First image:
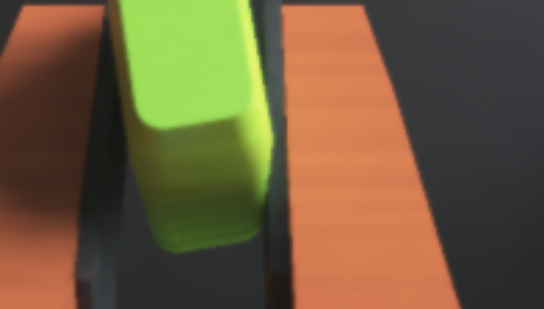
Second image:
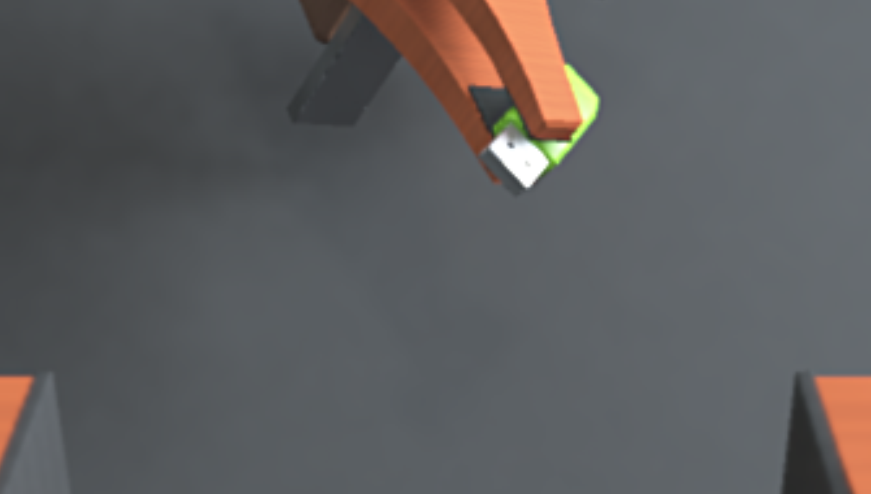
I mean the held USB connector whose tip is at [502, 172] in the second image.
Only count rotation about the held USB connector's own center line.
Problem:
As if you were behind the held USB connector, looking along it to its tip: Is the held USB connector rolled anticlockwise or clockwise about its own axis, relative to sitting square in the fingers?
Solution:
Anticlockwise
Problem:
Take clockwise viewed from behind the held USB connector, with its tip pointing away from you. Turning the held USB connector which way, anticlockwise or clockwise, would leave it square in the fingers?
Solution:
Clockwise
